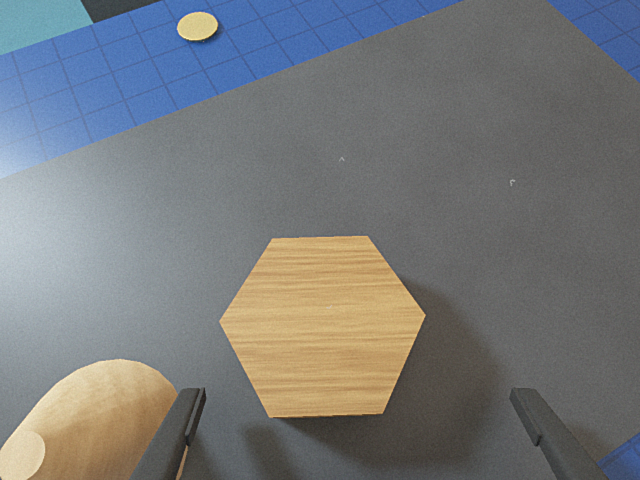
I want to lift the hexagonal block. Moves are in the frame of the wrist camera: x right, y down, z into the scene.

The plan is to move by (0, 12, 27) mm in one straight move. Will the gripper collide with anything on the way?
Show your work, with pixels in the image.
Path of the gripper's tip: (358, 392) to (351, 397)
Height above the table: 17 mm to -13 mm
After 15 mm, a finger hits the table at (495, 400).
Answer: Yes.
